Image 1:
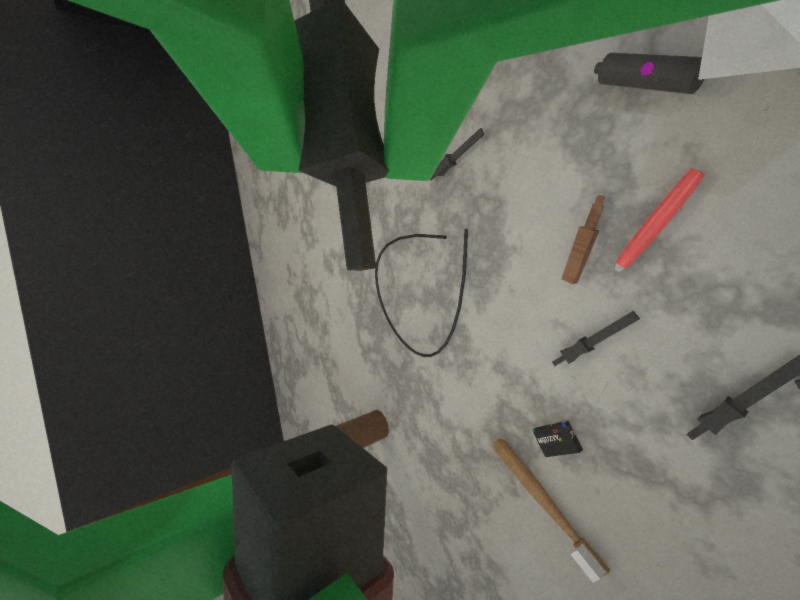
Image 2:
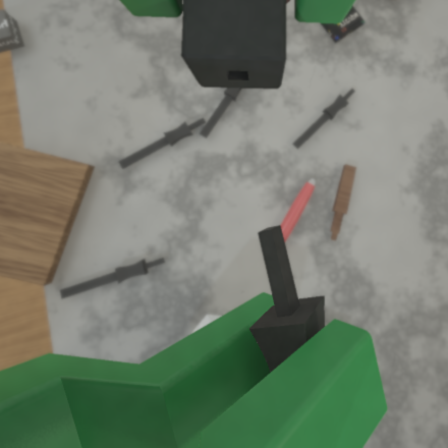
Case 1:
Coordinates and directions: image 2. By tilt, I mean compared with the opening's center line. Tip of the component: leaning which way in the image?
Left
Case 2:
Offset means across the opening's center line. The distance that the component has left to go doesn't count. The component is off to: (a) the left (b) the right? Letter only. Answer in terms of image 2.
b
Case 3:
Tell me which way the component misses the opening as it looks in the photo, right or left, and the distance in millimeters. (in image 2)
Right, 5.3 millimeters
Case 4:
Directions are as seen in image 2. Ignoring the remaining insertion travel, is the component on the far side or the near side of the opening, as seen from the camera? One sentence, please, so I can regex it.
It is on the far side.
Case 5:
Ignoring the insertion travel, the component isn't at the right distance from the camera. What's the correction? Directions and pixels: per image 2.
Bring it closer to the camera.
